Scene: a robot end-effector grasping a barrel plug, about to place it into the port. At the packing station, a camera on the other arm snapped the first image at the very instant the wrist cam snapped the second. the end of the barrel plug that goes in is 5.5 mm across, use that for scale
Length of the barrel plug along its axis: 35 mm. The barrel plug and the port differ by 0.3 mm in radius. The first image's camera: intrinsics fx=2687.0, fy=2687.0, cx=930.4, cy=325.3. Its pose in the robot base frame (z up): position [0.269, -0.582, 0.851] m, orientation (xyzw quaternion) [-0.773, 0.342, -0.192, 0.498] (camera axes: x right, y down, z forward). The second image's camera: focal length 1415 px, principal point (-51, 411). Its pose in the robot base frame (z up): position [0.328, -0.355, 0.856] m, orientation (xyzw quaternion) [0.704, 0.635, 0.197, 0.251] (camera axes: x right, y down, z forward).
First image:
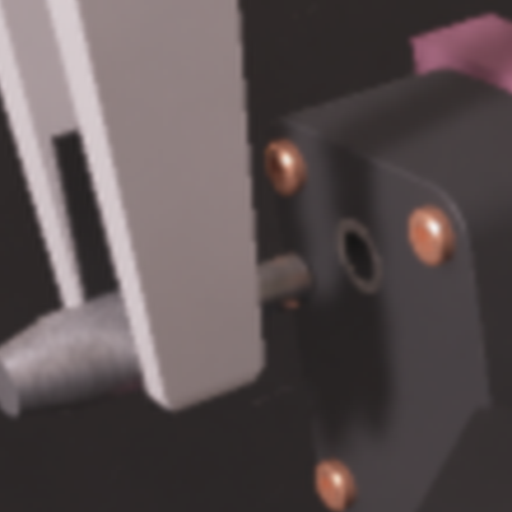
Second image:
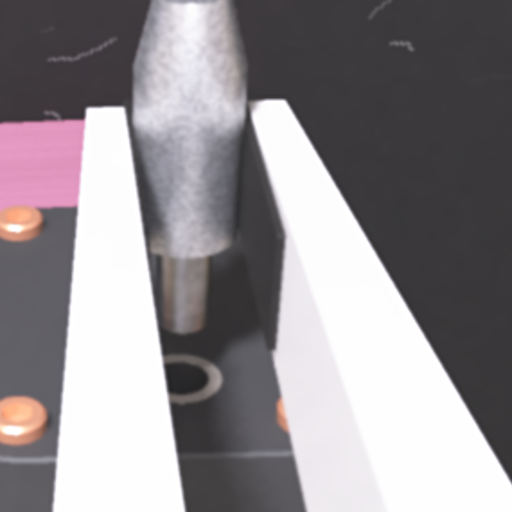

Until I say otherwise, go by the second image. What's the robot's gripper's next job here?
It's lined up and straight, so guide it straight in.

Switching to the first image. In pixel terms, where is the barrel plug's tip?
(305, 275)

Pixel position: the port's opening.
(359, 255)

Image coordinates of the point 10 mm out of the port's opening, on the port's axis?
(279, 284)

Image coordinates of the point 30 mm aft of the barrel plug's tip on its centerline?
(50, 367)

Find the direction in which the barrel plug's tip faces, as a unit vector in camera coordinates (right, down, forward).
[0.72, -0.33, 0.61]

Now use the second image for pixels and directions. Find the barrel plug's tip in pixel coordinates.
(182, 324)

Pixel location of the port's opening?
(180, 378)

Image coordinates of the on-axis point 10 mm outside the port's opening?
(183, 298)

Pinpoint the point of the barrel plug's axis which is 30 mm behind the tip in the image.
(190, 46)

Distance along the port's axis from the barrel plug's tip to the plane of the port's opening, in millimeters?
7 mm

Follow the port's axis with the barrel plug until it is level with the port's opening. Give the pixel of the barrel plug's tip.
(180, 378)

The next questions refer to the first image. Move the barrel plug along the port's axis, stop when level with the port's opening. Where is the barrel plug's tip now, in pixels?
(359, 255)
